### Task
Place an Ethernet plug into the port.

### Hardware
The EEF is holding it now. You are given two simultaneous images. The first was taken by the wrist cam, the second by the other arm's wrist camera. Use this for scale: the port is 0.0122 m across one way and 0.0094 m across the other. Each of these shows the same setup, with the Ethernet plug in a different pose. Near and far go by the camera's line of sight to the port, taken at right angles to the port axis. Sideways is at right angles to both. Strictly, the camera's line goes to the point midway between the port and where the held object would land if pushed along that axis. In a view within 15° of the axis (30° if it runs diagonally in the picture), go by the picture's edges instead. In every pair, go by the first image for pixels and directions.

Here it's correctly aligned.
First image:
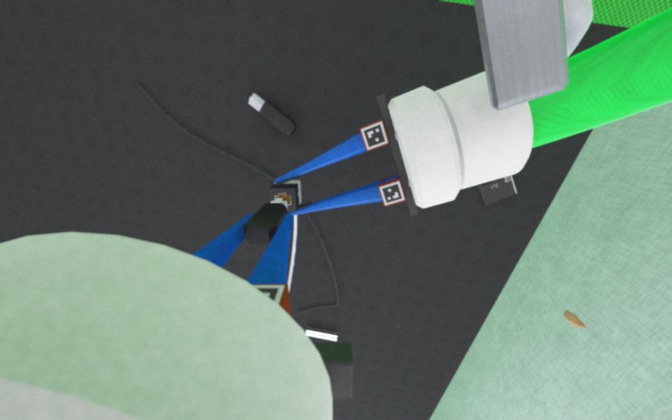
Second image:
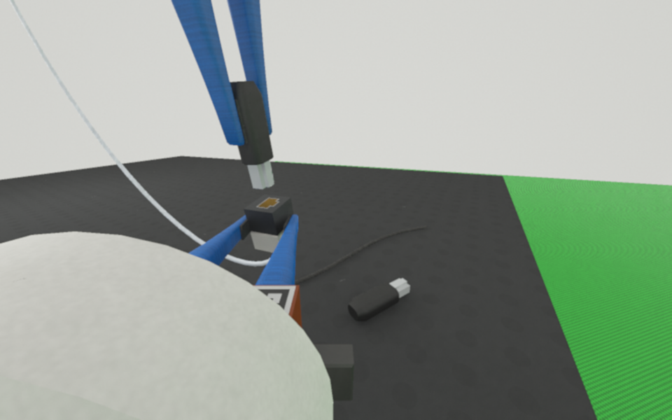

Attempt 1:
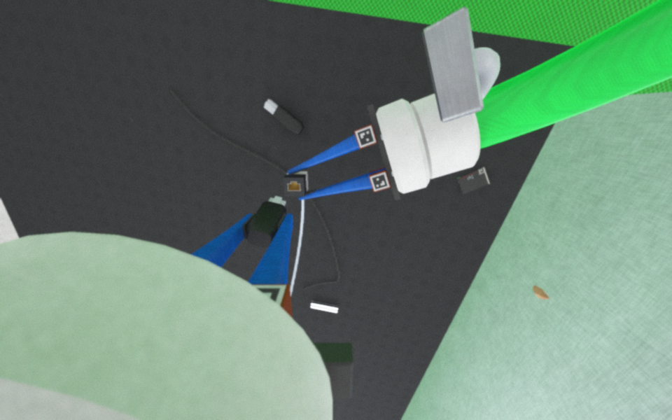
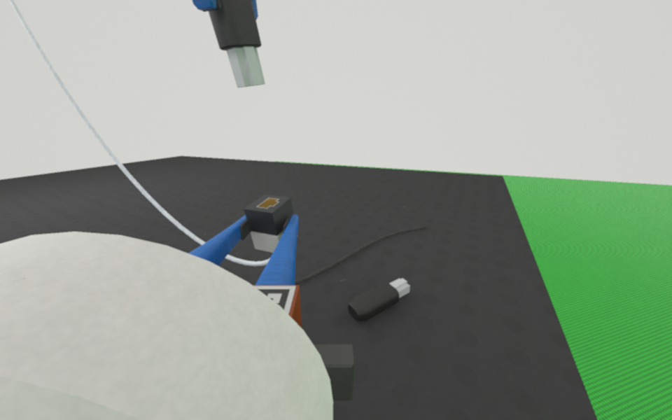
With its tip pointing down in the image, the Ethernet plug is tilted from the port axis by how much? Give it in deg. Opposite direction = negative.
-2

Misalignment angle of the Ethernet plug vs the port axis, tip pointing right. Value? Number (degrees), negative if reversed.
-3

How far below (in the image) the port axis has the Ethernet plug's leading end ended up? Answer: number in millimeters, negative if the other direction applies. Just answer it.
-5
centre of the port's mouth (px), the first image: [294, 187]

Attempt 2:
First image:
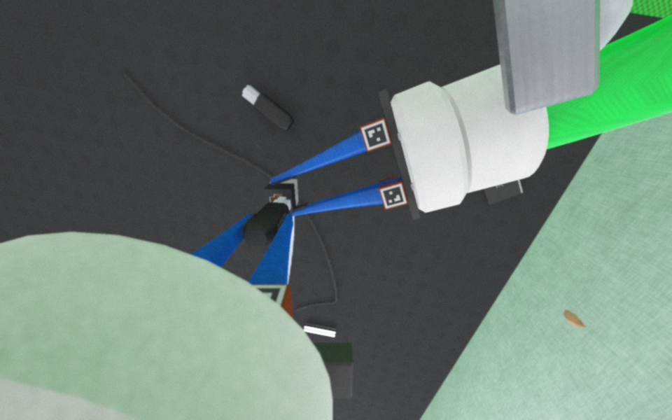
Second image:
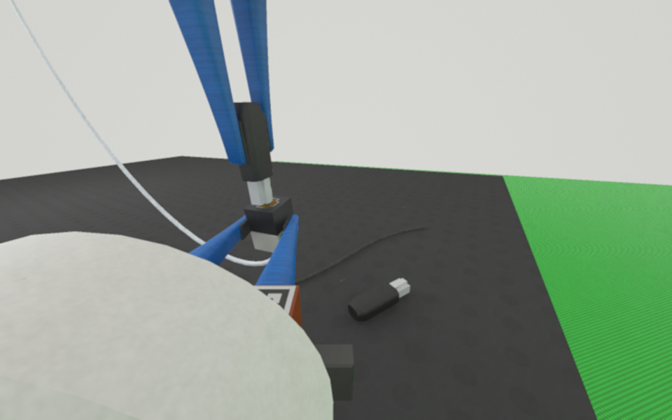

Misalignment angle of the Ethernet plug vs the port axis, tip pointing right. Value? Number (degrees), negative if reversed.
+4
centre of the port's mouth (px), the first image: [278, 201]

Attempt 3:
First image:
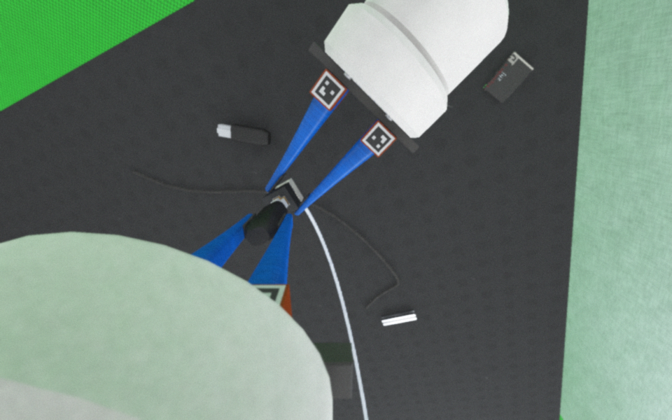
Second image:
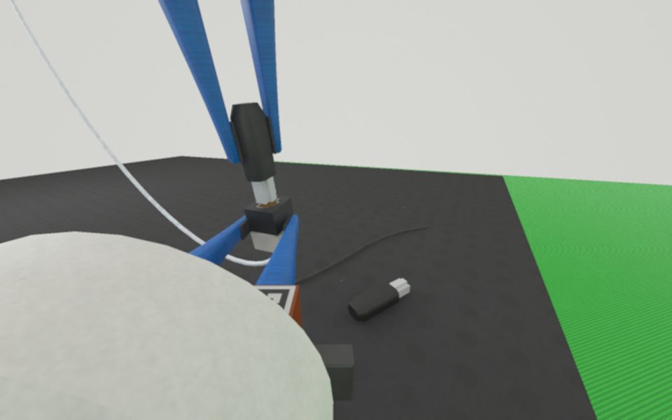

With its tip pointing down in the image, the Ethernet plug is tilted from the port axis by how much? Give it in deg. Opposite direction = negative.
0

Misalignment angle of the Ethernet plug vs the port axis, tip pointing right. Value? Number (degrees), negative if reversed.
0

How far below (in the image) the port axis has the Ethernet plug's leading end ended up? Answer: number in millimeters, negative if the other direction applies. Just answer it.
0
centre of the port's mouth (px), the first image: [280, 203]
